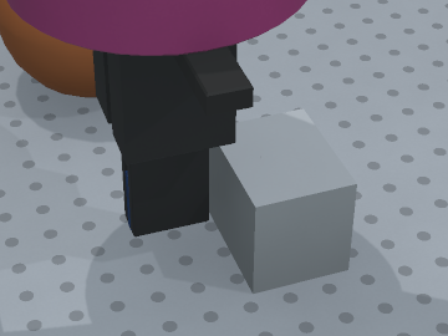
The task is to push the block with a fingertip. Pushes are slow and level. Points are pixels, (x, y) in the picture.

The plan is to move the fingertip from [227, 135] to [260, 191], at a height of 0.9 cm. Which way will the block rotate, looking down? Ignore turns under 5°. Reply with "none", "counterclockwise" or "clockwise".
none
